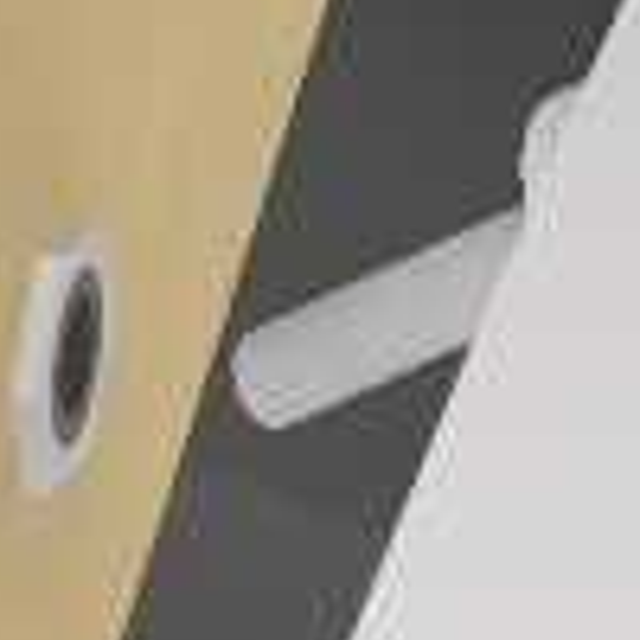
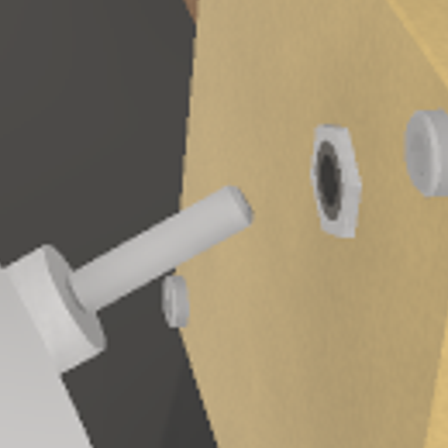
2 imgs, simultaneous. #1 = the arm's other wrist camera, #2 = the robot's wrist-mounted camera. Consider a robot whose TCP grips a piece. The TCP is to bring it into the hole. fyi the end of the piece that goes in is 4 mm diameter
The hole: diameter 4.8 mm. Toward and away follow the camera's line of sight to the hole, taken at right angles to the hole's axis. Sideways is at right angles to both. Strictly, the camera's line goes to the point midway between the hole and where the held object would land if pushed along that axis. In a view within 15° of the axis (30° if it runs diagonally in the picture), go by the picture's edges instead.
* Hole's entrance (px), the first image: (76, 356)
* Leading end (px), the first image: (254, 384)
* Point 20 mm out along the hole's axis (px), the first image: (546, 380)
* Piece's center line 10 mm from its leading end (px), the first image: (445, 296)
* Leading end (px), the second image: (245, 201)
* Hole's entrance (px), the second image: (329, 180)
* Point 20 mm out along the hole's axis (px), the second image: (111, 188)
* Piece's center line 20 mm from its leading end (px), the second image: (56, 307)
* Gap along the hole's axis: 8 mm
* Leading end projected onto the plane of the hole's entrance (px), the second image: (333, 198)
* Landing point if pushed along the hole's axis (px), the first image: (63, 374)
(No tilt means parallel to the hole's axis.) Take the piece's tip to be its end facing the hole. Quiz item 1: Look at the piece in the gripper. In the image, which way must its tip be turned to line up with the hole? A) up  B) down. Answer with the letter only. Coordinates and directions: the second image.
B
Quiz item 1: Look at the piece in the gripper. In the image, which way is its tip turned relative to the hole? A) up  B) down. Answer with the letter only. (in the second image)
A
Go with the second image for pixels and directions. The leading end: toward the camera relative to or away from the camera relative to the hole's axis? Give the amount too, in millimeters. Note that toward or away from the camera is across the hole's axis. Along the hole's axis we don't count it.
Toward, 1 mm
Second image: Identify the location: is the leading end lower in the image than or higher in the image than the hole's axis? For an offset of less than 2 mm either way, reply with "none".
none
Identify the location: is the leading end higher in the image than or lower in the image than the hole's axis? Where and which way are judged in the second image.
Lower
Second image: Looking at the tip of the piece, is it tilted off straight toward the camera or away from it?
Toward
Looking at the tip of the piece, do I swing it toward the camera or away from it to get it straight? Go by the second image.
Away
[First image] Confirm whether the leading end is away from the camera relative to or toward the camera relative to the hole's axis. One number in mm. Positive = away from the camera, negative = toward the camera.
-2
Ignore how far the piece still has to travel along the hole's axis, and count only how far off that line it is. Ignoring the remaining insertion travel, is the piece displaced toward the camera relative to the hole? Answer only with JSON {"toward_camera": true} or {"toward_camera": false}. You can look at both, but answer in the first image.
{"toward_camera": true}
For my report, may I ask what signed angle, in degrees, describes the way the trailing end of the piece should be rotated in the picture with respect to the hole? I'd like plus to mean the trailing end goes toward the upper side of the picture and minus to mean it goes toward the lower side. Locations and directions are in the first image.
-22°
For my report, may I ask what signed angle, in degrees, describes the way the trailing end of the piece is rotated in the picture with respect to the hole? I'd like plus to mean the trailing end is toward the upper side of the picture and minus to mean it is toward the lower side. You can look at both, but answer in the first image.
+22°
